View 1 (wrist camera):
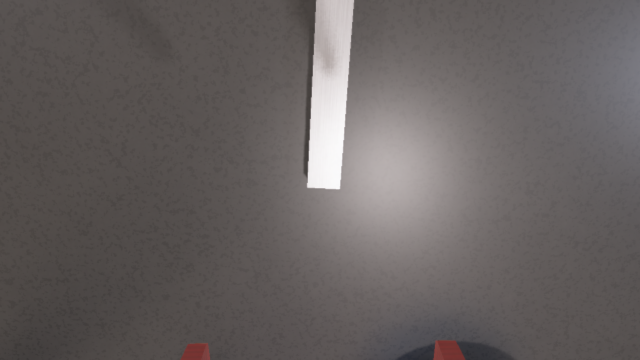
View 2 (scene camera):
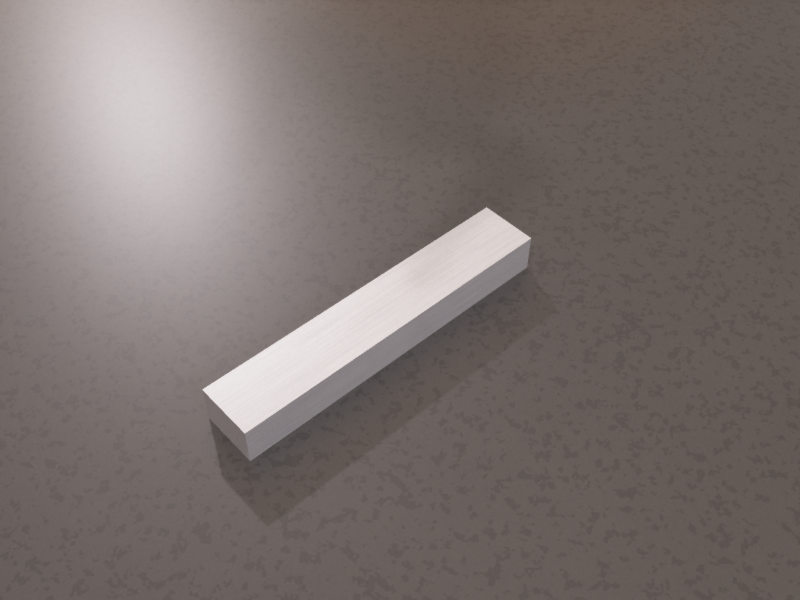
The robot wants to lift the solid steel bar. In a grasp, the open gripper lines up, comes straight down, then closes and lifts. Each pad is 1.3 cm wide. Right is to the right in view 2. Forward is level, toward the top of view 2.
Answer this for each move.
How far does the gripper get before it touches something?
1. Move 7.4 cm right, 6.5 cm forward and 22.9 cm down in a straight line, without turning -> About 22.1 cm
